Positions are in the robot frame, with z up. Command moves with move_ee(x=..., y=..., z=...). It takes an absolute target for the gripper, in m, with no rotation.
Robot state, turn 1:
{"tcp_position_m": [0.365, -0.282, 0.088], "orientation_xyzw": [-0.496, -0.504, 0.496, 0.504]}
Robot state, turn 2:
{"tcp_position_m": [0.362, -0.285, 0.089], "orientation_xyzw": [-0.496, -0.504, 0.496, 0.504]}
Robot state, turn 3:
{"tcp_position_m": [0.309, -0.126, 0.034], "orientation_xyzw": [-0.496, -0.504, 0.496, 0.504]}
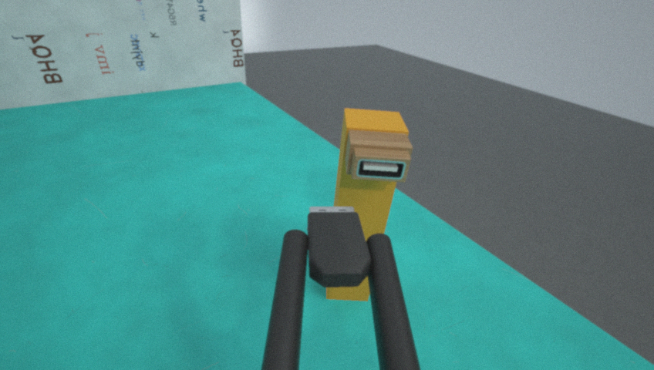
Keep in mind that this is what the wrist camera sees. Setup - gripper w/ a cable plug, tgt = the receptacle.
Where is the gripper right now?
[0.309, -0.126, 0.034]
